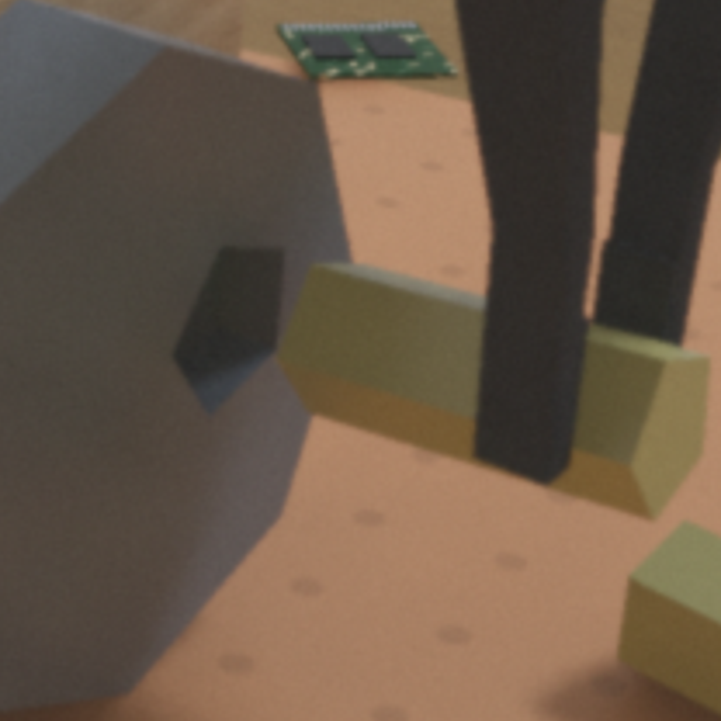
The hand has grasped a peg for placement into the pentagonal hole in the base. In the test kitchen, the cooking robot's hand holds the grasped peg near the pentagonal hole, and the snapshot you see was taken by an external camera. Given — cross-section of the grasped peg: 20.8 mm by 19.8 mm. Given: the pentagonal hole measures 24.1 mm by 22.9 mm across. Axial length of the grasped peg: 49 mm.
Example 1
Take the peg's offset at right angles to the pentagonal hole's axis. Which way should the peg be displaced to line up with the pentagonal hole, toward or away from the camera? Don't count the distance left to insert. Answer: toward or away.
toward

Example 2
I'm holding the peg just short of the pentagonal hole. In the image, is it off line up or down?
up

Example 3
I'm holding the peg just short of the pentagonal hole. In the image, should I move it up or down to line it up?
down

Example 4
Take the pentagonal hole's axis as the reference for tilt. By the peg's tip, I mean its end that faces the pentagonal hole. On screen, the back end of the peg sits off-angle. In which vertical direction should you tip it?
Down
